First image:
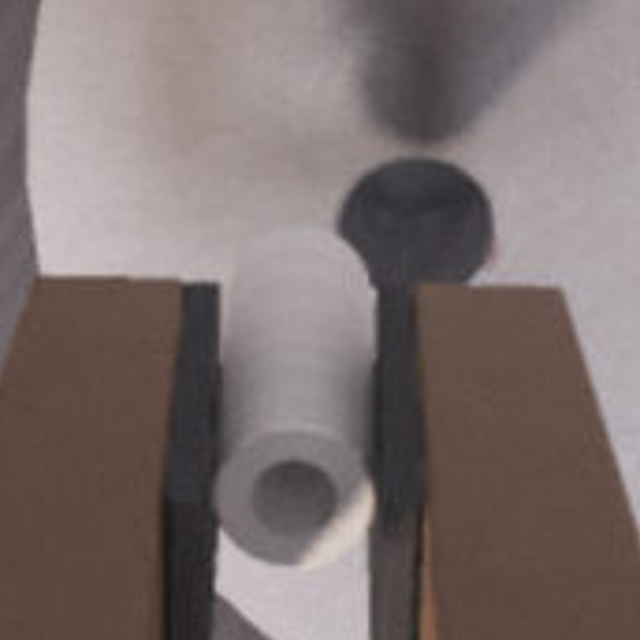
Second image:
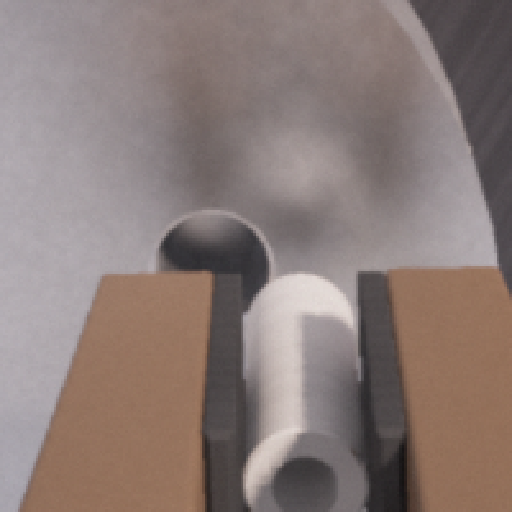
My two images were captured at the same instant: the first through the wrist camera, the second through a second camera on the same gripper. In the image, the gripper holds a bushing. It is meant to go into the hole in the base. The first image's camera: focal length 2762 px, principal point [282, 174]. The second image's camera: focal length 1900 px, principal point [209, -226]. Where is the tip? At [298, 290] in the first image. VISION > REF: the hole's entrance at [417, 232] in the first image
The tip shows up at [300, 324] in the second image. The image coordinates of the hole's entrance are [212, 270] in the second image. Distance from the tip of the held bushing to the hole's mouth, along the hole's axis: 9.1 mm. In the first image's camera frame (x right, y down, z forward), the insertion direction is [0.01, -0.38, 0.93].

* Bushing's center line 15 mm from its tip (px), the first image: [295, 419]
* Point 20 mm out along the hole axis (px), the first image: [429, 391]
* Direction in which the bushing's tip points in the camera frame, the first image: [0.01, -0.38, 0.93]
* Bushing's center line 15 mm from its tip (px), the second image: [303, 424]
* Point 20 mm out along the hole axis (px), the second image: [201, 391]
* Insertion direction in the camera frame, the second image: [0.03, -0.14, 0.99]
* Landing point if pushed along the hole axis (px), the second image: [299, 273]
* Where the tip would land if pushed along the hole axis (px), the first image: [300, 223]

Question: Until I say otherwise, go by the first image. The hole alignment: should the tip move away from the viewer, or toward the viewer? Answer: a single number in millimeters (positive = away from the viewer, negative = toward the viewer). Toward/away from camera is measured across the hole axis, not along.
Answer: 0.7

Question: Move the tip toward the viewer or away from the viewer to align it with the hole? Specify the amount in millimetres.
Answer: 0.7 mm away

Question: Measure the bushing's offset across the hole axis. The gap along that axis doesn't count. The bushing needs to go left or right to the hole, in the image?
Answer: Right

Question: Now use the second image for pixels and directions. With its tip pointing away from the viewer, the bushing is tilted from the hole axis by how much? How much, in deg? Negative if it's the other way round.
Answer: 0
